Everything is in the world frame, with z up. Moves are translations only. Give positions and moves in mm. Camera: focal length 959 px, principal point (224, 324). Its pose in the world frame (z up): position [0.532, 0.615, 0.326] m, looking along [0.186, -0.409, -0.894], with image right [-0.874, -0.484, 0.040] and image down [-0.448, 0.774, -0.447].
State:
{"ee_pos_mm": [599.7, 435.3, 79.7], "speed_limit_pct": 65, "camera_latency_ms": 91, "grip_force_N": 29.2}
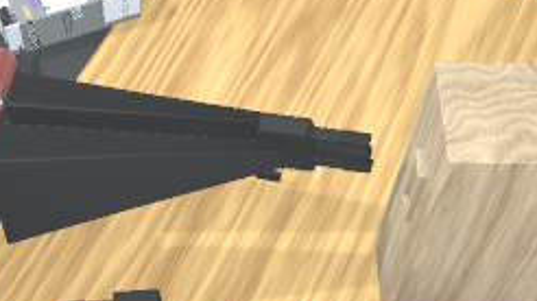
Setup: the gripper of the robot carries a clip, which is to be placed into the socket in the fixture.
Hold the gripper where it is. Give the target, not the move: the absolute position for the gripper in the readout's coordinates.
[599.7, 435.3, 79.7]
